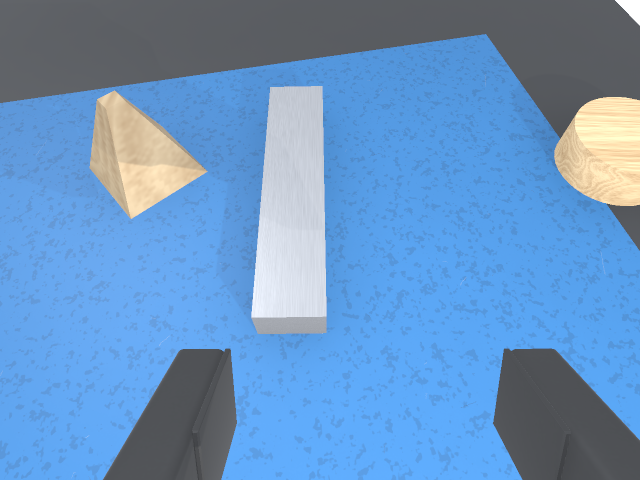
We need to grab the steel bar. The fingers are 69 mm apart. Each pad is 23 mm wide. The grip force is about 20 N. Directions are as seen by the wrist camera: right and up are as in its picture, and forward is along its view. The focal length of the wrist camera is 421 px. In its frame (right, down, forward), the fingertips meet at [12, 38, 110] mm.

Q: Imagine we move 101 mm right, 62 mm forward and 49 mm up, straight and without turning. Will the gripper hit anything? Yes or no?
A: No

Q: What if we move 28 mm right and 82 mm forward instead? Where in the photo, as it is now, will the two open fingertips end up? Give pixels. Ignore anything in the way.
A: [332, 324] and [483, 323]
